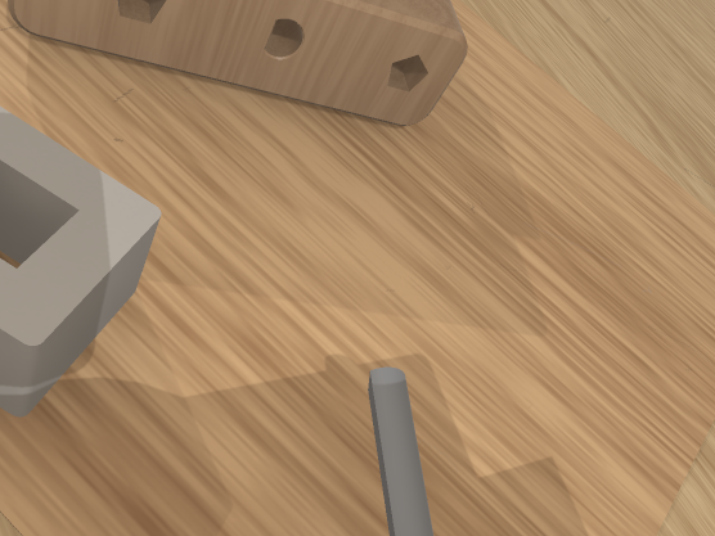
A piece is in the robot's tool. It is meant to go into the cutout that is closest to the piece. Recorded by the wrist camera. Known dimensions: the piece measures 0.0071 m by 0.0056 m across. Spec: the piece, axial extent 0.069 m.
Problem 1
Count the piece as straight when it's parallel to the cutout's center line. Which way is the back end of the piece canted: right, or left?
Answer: It's canted left.

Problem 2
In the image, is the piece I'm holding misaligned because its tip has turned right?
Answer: Yes

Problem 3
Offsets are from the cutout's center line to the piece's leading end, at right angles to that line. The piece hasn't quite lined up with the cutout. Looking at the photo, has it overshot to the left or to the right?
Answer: It has overshot to the right.

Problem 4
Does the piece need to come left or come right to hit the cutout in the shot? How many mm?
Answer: Left, 4 mm

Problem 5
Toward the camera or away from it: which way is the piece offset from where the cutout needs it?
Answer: Away

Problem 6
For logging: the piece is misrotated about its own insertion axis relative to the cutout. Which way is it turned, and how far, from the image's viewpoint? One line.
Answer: counterclockwise 24.4 degrees

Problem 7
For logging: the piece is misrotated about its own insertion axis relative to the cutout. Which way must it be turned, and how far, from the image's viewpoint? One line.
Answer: clockwise 24.4 degrees
